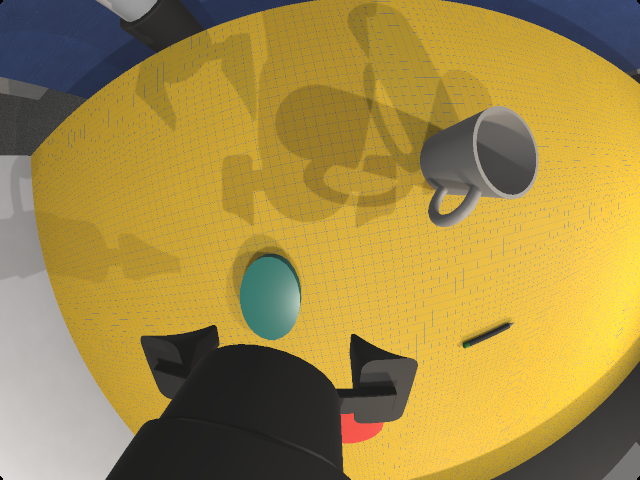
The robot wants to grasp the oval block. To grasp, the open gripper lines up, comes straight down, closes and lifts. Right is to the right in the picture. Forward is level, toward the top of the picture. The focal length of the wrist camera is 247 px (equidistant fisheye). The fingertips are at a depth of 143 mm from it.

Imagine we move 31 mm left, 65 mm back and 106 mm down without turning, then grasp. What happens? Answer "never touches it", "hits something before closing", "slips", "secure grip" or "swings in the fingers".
slips

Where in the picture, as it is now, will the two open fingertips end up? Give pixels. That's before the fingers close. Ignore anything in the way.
[237, 331] and [311, 336]

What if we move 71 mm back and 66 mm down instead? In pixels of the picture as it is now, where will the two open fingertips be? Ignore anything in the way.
[255, 358] and [340, 363]

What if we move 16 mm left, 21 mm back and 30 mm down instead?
[218, 335] and [324, 344]

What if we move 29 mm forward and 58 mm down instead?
[241, 267] and [345, 271]

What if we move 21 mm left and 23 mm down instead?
[204, 316] and [316, 325]

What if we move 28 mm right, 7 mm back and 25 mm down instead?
[267, 327] and [384, 330]

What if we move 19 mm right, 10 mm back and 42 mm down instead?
[262, 320] and [369, 323]

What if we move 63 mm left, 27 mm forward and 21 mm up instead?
[120, 300] and [233, 319]

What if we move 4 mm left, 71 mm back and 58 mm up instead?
[208, 462] and [341, 479]
